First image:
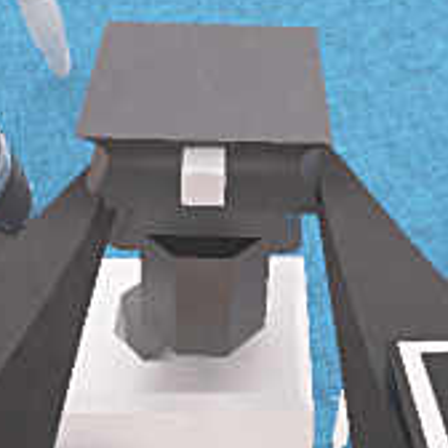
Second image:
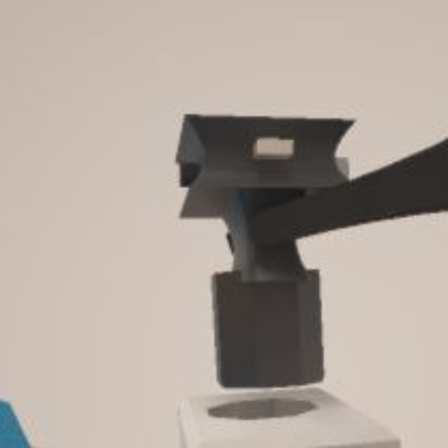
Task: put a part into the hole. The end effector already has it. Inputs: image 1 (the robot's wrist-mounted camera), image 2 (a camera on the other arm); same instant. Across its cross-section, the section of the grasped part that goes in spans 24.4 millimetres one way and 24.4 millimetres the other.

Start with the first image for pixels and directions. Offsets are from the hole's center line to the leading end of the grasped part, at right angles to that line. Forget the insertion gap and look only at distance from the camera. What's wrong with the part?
Too close to the camera.
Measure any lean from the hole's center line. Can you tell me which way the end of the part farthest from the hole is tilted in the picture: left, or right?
Right
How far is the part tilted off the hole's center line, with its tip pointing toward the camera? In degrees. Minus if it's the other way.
-1
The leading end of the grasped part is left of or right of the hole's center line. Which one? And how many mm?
right, 6.1 mm
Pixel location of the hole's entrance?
(175, 312)
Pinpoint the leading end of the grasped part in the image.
(204, 309)
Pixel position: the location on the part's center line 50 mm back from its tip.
(207, 106)
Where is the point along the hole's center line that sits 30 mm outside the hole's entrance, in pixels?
(165, 202)
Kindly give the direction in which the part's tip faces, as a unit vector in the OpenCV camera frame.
[-0.04, 0.86, 0.50]
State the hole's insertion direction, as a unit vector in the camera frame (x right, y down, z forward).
[0.02, 0.87, 0.50]
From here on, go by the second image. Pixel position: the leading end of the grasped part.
(270, 383)
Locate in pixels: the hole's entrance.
(261, 408)
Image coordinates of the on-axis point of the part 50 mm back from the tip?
(259, 170)
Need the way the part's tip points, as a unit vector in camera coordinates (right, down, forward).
[0.05, 1.00, 0.08]
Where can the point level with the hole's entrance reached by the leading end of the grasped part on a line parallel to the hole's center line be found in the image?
(271, 402)
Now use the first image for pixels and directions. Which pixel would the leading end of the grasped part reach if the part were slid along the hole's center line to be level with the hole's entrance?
(205, 325)
